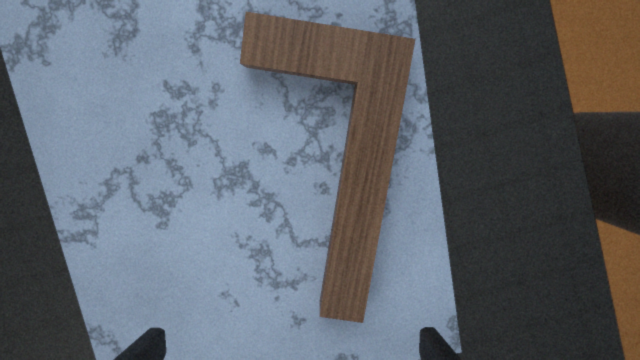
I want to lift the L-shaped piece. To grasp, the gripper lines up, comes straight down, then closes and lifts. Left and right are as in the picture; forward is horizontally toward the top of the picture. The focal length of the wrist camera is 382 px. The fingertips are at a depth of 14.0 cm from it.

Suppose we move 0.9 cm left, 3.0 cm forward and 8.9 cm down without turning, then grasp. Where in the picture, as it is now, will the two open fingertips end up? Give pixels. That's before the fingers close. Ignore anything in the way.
(207, 206) and (366, 205)

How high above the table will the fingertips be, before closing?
0.6 cm

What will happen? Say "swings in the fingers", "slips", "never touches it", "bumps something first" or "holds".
bumps something first

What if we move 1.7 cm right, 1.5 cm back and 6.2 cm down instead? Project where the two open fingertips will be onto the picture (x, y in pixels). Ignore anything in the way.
(245, 299) and (420, 299)

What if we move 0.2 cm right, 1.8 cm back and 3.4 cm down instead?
(202, 335) and (403, 334)

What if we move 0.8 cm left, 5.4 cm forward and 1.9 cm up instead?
(101, 211) and (416, 211)

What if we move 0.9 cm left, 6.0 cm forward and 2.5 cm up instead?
(81, 194) and (418, 193)
